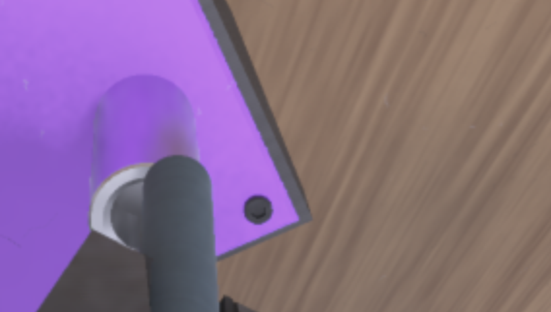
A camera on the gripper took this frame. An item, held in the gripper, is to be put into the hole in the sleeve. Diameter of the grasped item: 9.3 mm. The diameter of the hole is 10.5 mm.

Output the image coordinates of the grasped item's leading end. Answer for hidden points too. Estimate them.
(177,184)
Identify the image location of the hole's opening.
(147,219)
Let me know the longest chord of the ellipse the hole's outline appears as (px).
75
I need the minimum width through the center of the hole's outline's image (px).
69
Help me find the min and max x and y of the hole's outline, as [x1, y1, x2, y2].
[110, 184, 185, 254]
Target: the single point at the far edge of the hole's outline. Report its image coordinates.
(149,254)
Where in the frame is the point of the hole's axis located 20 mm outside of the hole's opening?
(149,280)
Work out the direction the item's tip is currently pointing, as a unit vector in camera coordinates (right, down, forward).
[-0.01, -0.47, 0.88]
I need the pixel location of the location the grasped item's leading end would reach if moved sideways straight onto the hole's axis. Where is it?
(148,231)
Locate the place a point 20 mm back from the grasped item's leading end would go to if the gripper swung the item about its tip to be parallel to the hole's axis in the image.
(182,243)
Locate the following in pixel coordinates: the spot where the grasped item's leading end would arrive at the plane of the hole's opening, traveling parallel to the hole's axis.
(176,173)
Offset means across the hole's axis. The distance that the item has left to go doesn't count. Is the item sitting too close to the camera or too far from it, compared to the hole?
Too close
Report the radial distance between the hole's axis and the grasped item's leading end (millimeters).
8.0
